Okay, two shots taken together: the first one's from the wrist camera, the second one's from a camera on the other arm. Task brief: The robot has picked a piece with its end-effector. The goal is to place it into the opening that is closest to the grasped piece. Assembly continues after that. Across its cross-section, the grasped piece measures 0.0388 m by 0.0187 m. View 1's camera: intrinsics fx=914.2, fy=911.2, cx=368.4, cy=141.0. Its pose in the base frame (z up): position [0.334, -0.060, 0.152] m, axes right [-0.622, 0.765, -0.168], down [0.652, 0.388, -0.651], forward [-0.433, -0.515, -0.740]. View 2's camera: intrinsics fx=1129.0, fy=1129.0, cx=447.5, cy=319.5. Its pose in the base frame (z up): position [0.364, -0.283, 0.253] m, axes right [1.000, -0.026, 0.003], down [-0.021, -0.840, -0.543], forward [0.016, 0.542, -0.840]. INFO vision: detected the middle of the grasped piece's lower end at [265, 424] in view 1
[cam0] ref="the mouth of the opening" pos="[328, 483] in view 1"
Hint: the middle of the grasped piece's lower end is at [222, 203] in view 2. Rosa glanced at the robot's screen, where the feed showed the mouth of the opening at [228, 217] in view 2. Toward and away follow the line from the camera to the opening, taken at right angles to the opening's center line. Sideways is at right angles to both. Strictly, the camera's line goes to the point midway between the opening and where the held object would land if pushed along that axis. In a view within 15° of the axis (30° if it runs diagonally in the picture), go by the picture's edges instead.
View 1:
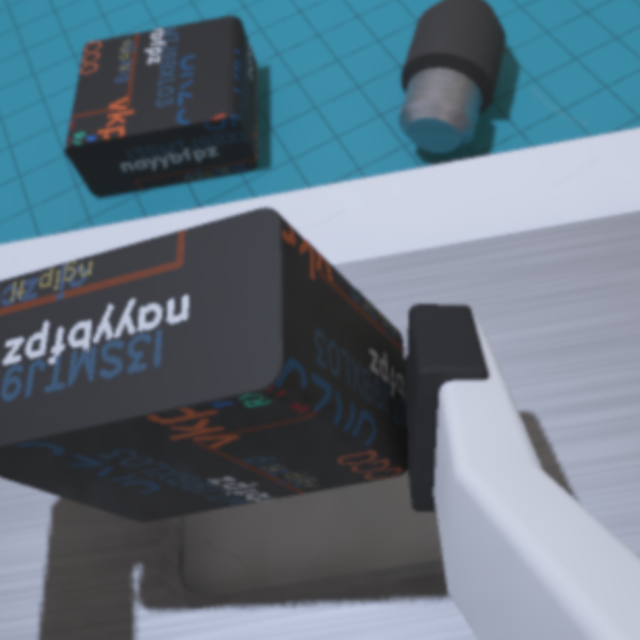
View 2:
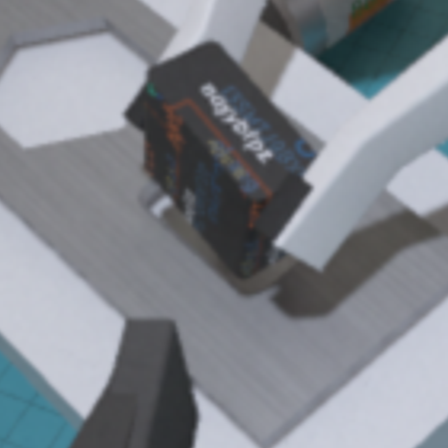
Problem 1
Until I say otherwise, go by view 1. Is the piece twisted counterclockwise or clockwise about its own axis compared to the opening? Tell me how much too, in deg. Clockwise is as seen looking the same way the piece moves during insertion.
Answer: 4 deg clockwise
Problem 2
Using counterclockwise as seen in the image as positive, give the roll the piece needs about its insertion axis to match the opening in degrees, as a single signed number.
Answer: 4
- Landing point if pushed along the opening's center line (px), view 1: [289, 464]
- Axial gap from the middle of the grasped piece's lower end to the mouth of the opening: 1.3 cm
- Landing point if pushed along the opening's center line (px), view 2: [231, 237]
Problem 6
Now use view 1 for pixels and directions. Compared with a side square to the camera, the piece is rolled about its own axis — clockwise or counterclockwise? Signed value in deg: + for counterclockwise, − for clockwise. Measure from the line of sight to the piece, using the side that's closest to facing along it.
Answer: +35
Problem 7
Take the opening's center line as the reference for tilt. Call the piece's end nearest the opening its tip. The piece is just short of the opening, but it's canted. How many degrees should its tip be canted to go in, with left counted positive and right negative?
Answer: +15°
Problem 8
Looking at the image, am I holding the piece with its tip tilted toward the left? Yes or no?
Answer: No
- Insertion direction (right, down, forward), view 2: [0.00, 0.54, 0.84]
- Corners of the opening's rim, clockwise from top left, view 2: [139, 196], [208, 147], [319, 239], [250, 293]
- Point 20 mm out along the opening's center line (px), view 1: [294, 420]
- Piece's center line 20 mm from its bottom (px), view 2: [228, 154]
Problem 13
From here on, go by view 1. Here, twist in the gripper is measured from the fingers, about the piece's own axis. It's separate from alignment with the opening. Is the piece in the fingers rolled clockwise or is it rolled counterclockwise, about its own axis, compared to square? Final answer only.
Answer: Counterclockwise
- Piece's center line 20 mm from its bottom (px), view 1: [179, 374]
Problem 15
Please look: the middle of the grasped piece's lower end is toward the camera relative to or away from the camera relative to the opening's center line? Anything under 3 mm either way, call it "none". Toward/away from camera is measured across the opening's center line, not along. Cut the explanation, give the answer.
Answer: Away
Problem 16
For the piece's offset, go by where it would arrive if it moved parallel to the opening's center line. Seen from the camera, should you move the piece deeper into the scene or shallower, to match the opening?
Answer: Shallower
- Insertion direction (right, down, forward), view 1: [0.17, 0.65, 0.74]
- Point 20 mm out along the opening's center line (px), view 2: [214, 164]
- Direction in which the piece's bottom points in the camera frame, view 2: [-0.24, 0.45, 0.86]
